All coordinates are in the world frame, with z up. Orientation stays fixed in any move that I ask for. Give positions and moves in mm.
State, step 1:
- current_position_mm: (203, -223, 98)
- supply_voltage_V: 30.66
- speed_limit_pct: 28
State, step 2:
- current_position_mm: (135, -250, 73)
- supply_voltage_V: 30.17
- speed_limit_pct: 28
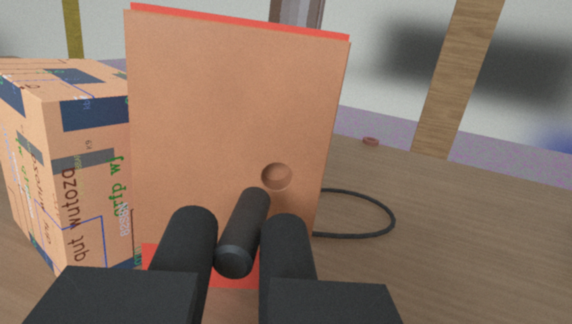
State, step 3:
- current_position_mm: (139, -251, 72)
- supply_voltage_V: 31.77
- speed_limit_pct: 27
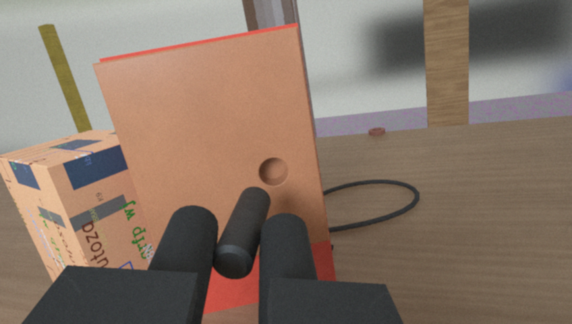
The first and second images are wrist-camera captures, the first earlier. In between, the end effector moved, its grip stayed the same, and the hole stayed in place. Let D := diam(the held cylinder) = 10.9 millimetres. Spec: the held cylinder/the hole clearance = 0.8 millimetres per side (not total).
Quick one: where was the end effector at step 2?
(135, -250, 73)
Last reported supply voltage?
31.77 V
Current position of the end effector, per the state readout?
(139, -251, 72)
